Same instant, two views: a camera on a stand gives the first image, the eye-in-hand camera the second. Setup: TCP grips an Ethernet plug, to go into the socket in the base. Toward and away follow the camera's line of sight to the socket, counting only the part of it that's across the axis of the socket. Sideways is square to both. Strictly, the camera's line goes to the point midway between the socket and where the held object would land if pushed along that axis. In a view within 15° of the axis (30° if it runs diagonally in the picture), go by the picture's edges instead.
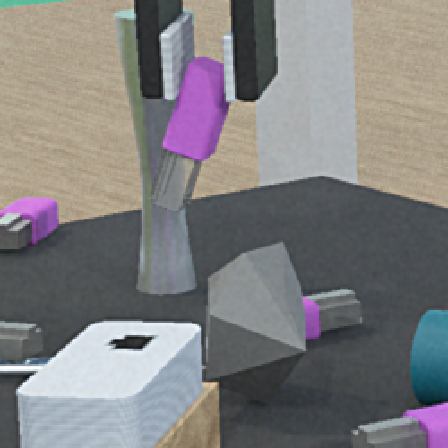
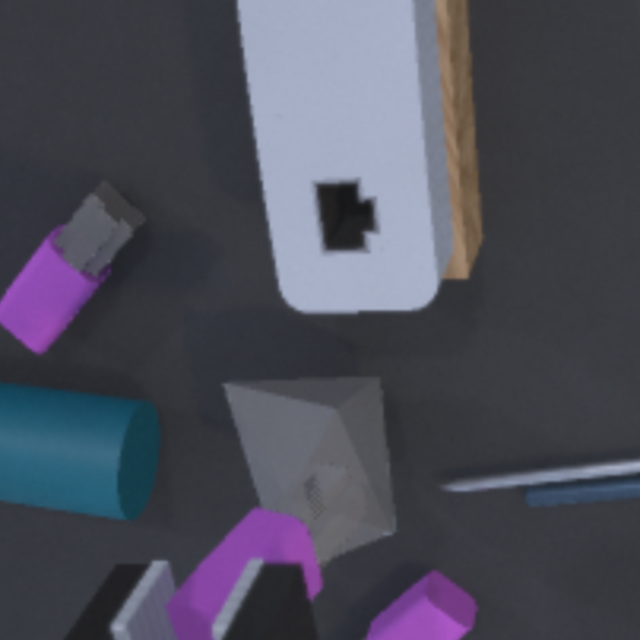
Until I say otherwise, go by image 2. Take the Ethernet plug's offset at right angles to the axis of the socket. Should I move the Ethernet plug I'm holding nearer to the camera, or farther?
I should move it nearer.
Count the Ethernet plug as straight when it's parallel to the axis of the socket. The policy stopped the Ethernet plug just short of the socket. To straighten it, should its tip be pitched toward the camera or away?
Its tip should be pitched away from the camera.
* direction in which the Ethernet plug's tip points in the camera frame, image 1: [-0.34, 0.91, 0.24]
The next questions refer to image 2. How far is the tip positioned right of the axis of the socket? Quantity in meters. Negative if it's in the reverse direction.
0.0199
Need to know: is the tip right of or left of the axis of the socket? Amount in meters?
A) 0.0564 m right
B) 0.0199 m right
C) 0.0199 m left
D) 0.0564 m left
B
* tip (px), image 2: (338, 493)
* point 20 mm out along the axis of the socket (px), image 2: (308, 268)
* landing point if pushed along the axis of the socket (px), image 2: (371, 409)
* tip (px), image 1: (171, 204)
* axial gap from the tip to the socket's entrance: 0.0258 m
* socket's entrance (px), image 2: (340, 216)
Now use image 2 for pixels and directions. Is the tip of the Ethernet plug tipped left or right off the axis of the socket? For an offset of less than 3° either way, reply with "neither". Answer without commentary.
right
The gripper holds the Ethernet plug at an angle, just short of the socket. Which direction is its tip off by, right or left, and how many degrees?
Right, 15.9 degrees
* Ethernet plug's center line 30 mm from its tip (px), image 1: (205, 96)
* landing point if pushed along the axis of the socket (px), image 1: (176, 301)
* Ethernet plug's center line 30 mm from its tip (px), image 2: (233, 609)
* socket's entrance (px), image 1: (134, 342)
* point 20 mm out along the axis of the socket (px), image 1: (129, 263)
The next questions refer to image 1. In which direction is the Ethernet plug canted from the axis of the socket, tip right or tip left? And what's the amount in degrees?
left, 18.9°
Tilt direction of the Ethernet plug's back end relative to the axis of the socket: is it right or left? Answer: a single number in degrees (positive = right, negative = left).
18.9
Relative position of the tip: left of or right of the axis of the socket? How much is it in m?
right, 0.0108 m
